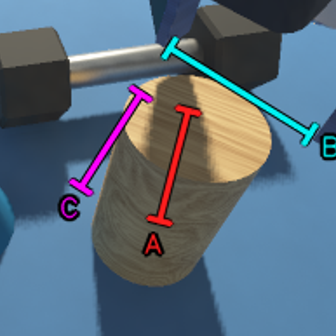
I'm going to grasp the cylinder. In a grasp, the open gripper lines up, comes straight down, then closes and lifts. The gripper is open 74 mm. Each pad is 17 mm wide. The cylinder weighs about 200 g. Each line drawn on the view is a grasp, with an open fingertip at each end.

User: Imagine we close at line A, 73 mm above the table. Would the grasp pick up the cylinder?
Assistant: Yes
